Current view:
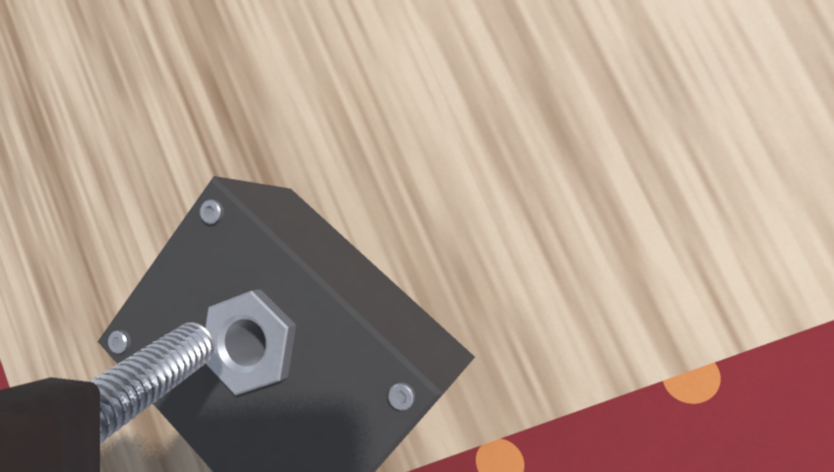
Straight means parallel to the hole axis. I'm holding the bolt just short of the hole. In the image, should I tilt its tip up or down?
Down

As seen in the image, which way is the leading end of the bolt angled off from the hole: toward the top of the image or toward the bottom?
top

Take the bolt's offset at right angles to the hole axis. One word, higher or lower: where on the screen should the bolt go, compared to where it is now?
lower

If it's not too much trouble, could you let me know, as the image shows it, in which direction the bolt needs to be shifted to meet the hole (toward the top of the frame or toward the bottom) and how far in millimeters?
Toward the bottom of the frame, 2.6 mm

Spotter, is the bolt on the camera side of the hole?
Yes

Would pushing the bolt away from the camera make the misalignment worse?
No

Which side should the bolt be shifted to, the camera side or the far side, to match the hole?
The far side, 1.8 mm.
